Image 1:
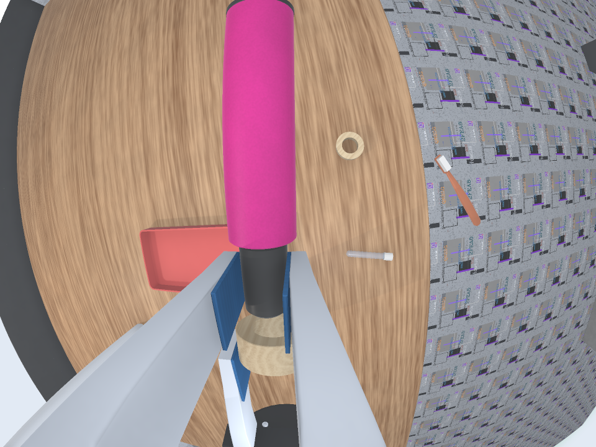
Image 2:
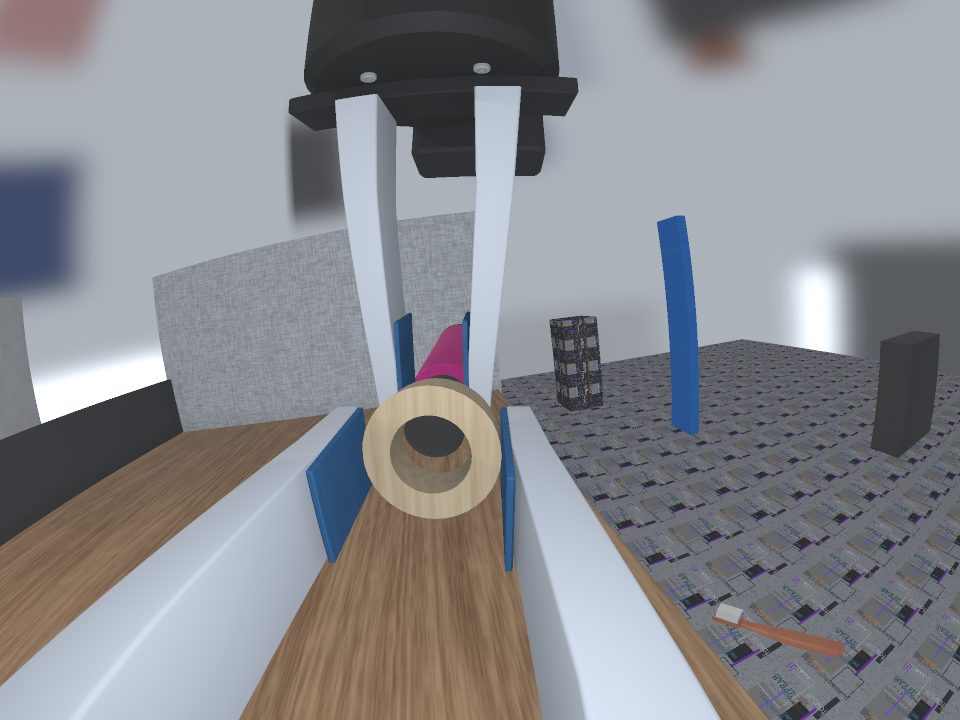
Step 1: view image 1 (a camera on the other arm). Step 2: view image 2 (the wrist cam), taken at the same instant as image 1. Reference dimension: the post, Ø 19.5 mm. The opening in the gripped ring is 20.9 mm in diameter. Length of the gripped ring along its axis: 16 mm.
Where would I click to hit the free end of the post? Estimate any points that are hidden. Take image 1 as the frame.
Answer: (267, 308)

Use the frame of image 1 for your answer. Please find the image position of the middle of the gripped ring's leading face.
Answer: (274, 326)

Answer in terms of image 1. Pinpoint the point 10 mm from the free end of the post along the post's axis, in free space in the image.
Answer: (269, 325)

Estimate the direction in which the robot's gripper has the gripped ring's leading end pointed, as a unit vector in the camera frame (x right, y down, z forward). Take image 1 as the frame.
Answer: [-0.01, -1.00, -0.08]

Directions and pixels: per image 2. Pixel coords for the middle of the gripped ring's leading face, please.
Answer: (437, 439)

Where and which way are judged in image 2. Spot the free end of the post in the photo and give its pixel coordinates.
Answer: (433, 432)

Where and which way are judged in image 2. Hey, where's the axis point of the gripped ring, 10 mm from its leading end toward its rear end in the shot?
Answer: (433, 449)

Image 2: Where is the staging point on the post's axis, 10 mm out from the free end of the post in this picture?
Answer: (428, 447)

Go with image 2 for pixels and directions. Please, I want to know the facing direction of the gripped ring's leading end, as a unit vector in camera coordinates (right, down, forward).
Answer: [0.02, -0.07, 1.00]

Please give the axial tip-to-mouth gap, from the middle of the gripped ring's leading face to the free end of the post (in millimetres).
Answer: 9 mm

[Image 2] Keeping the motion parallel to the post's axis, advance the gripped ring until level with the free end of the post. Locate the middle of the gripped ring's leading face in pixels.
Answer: (441, 427)

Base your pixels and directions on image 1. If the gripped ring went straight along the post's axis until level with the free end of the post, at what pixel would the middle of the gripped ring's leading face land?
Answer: (273, 310)

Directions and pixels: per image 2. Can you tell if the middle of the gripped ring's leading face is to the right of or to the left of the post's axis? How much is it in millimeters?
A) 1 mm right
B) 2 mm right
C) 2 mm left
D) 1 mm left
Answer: B

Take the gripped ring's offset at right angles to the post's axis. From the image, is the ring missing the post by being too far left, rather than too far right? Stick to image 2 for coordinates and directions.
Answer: No

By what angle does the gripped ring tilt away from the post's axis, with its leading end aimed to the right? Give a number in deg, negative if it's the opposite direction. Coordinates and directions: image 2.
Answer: 3.1

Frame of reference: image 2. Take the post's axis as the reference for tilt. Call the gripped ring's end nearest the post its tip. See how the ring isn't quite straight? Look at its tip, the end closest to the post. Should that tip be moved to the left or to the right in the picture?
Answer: Left

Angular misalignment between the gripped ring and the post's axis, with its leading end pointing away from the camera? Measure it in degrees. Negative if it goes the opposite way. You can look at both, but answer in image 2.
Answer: 9.6

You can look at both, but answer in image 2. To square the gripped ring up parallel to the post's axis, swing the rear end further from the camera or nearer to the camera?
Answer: further

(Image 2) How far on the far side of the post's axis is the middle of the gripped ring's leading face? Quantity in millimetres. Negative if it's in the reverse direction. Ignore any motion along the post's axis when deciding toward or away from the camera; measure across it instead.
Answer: -3

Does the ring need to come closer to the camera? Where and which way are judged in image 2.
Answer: No.

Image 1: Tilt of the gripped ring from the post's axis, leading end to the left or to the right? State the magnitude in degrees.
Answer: right, 1.5 deg
